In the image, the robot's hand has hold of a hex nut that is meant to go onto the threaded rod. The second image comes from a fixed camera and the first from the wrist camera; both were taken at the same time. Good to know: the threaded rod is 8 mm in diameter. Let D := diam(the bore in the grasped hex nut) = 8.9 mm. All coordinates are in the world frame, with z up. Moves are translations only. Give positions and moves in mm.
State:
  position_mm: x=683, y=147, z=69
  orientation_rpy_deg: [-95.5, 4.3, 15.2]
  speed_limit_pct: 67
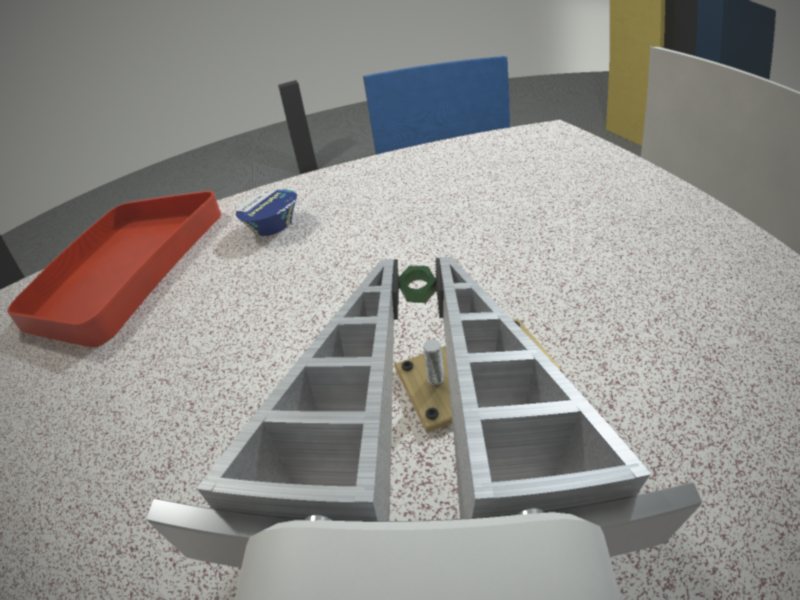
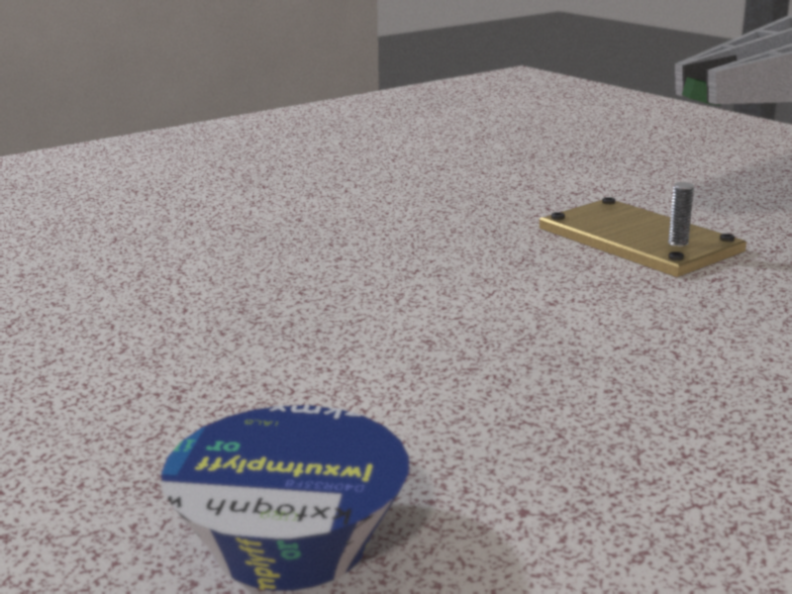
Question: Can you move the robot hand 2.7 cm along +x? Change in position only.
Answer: x=27, y=0, z=0
